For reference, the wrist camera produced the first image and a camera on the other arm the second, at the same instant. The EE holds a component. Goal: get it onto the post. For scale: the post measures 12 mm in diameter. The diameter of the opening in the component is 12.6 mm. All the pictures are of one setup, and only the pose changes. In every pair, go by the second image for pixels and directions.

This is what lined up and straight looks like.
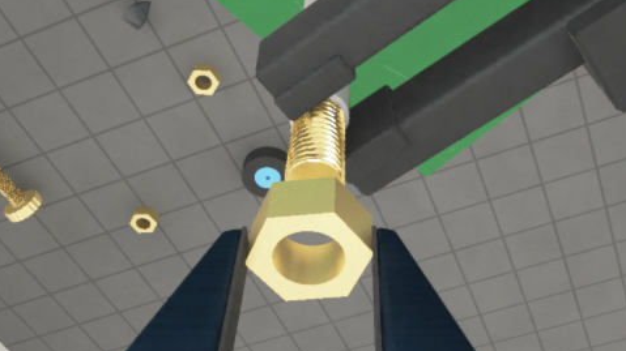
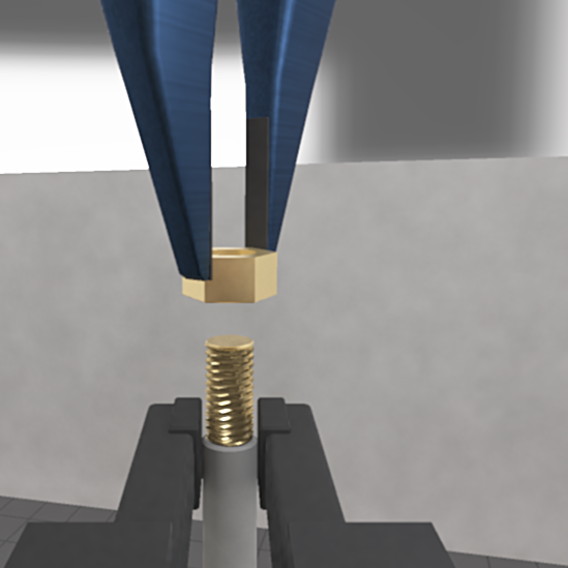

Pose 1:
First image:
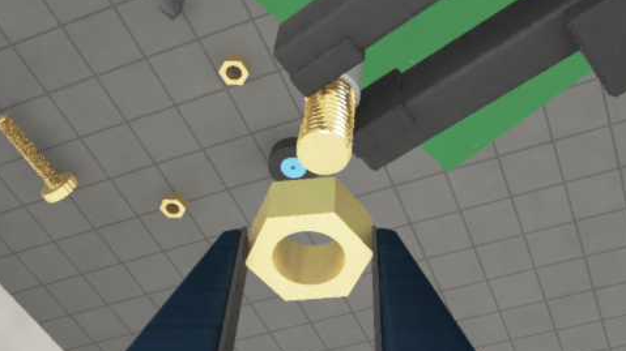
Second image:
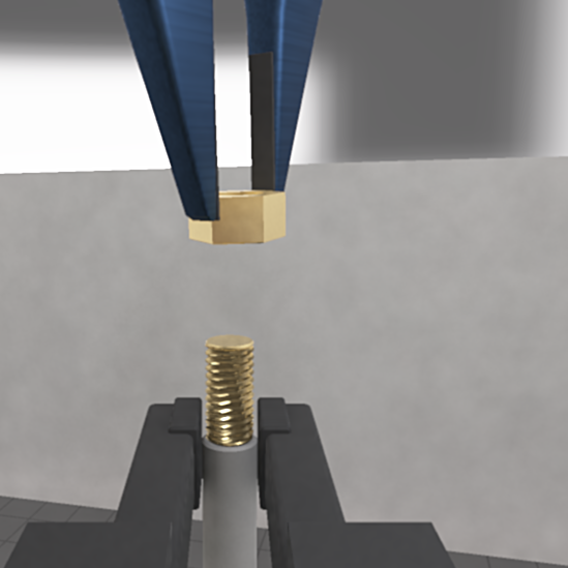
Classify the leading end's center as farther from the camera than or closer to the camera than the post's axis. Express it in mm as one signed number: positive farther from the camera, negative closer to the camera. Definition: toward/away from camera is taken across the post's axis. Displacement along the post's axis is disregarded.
-1.4
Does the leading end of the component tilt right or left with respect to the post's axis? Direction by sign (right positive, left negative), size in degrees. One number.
2
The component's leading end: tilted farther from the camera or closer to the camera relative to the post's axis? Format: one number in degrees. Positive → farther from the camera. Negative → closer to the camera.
3
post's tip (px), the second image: (229, 340)
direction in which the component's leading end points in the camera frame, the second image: [0.03, 0.98, 0.20]
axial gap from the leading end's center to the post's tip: 24.7 mm
